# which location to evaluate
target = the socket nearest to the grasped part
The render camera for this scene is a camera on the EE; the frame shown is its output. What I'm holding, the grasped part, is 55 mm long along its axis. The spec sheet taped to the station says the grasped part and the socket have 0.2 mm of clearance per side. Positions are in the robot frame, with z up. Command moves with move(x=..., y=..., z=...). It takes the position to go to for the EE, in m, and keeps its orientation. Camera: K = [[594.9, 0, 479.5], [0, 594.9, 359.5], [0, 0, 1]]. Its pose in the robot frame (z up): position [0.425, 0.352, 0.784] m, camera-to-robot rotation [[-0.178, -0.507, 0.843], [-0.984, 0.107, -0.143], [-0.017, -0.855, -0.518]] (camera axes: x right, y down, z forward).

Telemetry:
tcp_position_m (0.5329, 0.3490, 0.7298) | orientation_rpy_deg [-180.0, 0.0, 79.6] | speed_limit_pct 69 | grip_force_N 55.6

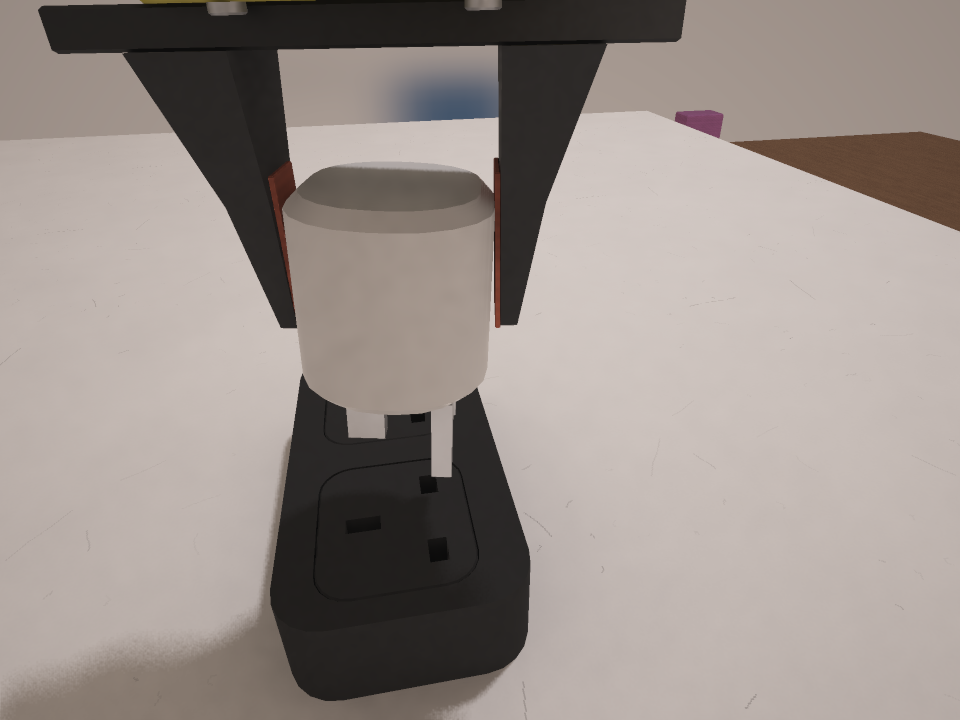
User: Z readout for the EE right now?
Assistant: 0.7298 m
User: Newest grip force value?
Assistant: 55.6 N
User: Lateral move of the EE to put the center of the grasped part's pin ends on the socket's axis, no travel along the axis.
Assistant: move(x=0.5326, y=0.3531, z=0.7298)
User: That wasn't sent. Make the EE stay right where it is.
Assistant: move(x=0.5329, y=0.3490, z=0.7298)
